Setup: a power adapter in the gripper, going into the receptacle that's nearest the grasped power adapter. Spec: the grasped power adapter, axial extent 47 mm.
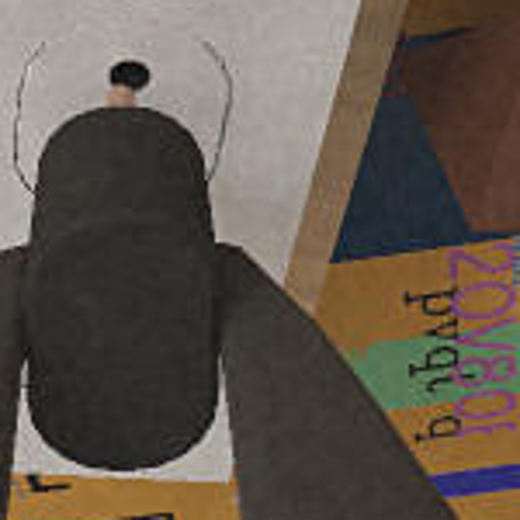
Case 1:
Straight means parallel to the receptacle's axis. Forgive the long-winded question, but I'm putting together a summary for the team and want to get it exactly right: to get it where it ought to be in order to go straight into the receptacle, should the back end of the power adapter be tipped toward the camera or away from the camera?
Away
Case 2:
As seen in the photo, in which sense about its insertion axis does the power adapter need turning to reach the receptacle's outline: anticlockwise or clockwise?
clockwise
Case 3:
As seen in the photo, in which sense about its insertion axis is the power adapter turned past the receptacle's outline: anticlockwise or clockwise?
anticlockwise
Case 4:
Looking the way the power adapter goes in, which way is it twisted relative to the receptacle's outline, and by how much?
Counterclockwise, 7°
